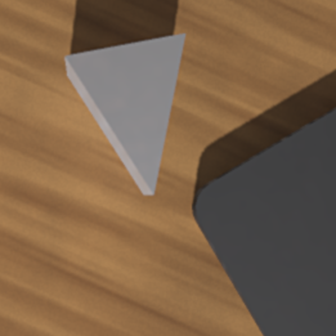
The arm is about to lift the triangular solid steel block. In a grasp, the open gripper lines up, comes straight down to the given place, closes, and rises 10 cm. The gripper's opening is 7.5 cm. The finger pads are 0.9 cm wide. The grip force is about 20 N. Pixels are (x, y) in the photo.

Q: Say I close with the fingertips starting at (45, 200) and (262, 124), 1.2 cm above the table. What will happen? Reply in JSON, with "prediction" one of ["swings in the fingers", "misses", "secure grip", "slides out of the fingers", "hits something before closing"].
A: {"prediction": "secure grip"}
